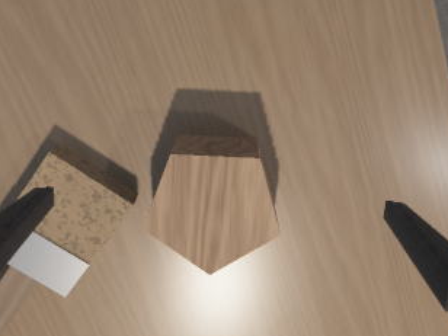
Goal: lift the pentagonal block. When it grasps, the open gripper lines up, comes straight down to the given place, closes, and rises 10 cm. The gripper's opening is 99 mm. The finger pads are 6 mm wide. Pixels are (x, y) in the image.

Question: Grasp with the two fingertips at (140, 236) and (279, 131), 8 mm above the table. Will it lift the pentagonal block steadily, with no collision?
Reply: Yes.
